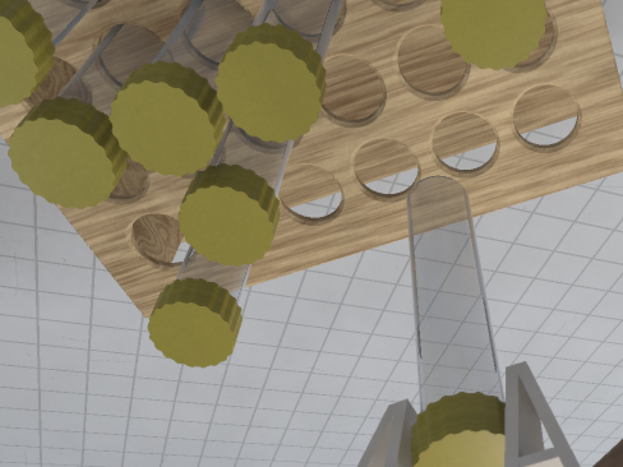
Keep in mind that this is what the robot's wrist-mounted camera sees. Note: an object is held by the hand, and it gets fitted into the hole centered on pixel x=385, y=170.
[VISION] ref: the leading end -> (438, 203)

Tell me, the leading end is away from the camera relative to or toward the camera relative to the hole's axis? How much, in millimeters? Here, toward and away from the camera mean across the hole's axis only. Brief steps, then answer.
Leading end at (438, 203), hole at (385, 170)
Gap along the axis ≈ 23.7 mm
Pushed straight in, it lands at (440, 157)
Its miss has a component of 21.0 px toward the camera
Scale that way ≈ 3.54 px/mm
Offset = 21.0 / 3.54 = 5.9 mm
Answer: 5.9 mm toward

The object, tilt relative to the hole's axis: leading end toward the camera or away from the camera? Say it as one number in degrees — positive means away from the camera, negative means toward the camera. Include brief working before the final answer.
Leading end at (438, 203)
50 mm back along its center line: (452, 323)
If it were straight, that would be at (432, 329)
The difference has a component of 8.2 px toward the camera
At about 4.02 px/mm, that's 8.2 / 4.02 = 2.0 mm
Its rear end leans asin(2.0 / 50) = 2° that way, so its leading end points away from the camera
Answer: 2

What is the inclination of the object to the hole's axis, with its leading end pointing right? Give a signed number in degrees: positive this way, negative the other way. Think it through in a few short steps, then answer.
Leading end at (438, 203)
50 mm back along its center line: (452, 323)
If it were straight, that would be at (432, 329)
The difference has a component of 19.1 px right
At about 5.05 px/mm, that's 19.1 / 5.05 = 3.8 mm
Its rear end leans asin(3.8 / 50) = 4° that way, so its leading end points left
Answer: -4

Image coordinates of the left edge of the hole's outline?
(353, 166)

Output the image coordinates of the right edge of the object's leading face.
(466, 205)

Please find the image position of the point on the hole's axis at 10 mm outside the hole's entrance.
(383, 189)
